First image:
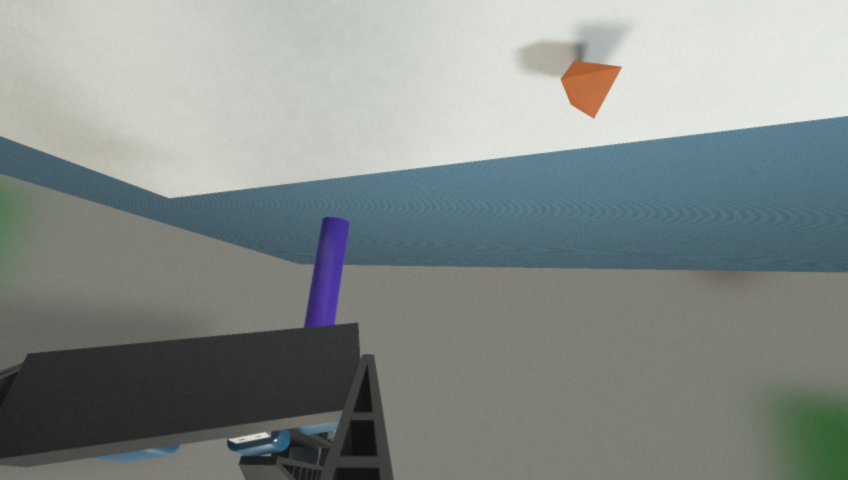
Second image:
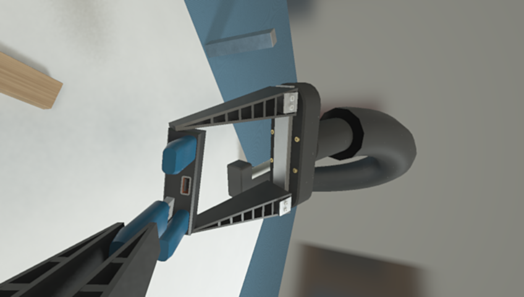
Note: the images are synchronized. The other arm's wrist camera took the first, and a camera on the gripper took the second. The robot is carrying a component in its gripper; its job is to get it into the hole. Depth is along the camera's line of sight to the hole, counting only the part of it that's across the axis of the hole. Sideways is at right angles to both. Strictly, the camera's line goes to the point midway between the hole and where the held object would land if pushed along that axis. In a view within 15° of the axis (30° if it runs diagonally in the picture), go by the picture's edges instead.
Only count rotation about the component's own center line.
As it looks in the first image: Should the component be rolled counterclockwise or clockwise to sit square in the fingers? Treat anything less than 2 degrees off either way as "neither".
clockwise

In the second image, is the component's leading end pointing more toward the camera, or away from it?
away

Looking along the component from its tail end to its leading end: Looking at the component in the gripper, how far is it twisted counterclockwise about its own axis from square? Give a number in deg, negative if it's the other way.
-13

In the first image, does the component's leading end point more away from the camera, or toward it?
toward

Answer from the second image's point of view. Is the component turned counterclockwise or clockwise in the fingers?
clockwise

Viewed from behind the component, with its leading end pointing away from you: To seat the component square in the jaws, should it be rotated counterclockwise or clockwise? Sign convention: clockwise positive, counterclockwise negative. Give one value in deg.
-13
